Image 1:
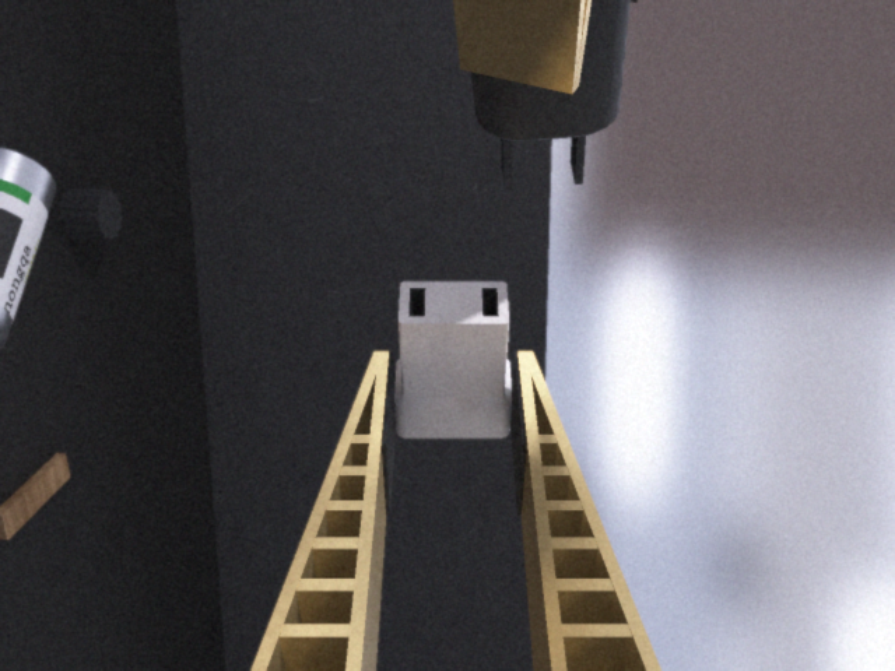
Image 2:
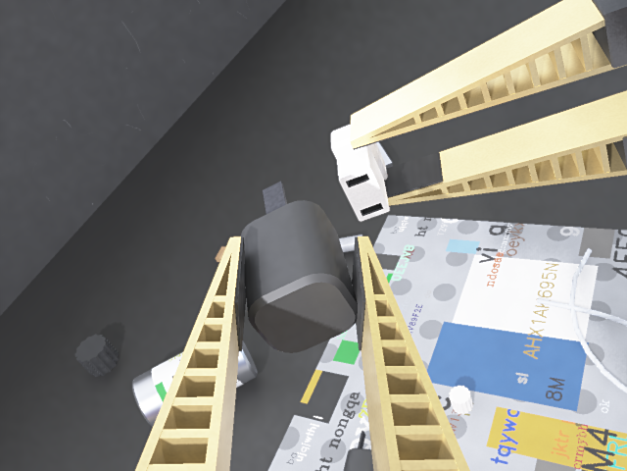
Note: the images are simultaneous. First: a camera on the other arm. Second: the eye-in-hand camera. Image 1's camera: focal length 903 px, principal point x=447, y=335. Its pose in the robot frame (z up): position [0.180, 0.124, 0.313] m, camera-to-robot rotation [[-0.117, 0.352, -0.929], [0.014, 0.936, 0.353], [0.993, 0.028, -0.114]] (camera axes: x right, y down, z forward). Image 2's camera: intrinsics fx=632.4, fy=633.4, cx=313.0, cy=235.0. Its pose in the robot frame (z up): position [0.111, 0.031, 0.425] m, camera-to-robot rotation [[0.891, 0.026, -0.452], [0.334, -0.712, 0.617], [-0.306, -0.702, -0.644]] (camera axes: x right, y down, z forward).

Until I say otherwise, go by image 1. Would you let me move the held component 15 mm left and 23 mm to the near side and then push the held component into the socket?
No. Tilt the held component's tail end 3 deg right and 7 deg to the far side, pivoting on its tip. Roll it 2 deg clockwise, as seen from its tail end. Then make that move, and slide it straight in.
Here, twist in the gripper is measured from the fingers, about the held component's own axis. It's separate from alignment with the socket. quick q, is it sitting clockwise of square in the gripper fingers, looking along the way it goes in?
no
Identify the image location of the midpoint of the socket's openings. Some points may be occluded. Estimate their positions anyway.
x=453, y=302
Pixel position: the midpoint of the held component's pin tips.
x=541, y=177
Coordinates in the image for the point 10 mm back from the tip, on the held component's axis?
x=542, y=133
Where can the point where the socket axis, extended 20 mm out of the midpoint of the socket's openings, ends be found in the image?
x=454, y=207
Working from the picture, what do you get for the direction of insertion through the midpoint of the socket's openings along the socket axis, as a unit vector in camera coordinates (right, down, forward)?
[0.00, 0.72, 0.69]
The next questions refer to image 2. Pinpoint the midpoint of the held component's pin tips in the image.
x=282, y=201
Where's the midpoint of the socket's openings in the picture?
x=364, y=195
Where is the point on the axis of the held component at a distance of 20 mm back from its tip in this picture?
x=290, y=242
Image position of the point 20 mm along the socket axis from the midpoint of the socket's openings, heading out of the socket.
x=370, y=233
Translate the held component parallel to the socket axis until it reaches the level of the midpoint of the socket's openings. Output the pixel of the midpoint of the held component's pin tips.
x=283, y=181
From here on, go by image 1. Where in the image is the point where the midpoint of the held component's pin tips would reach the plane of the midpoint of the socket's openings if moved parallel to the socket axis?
x=537, y=226
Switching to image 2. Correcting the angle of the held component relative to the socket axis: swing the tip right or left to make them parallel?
right
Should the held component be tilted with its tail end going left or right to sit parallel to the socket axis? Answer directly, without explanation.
left
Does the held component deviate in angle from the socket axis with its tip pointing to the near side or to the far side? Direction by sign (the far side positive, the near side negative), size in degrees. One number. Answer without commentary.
-1
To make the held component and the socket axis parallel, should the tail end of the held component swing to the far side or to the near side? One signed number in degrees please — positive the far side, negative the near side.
-1
